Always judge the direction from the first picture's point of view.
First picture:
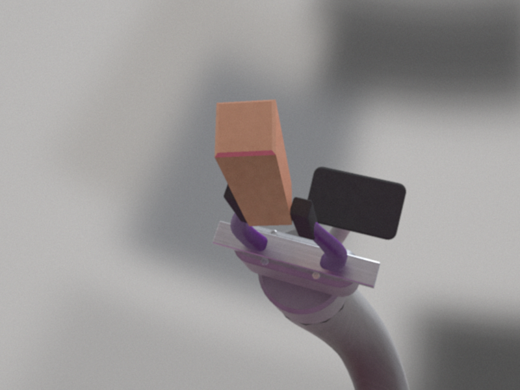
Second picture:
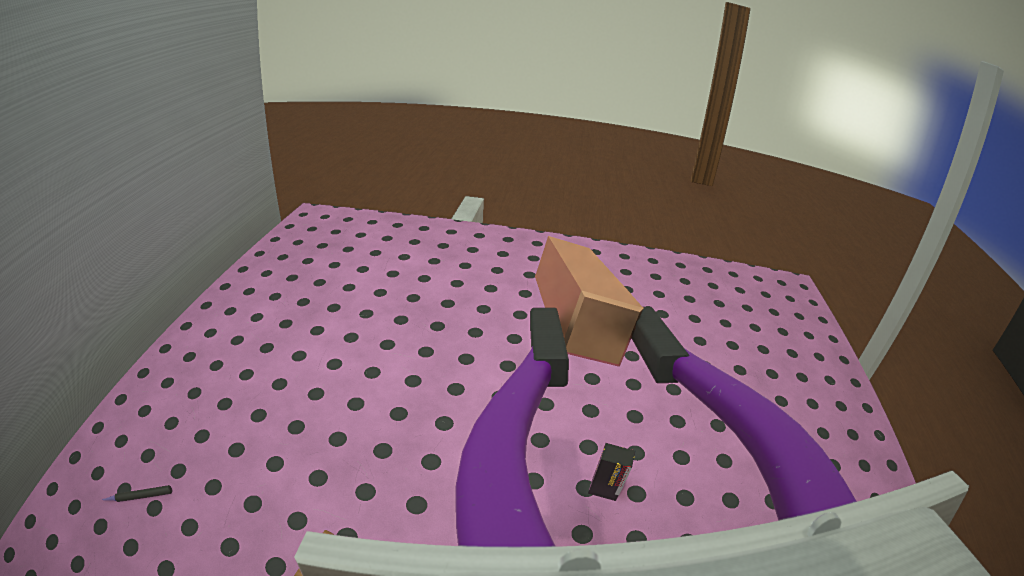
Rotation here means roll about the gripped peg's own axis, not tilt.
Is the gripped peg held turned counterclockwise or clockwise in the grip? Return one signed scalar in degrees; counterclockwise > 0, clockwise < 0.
17
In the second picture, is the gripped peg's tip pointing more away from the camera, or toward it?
away
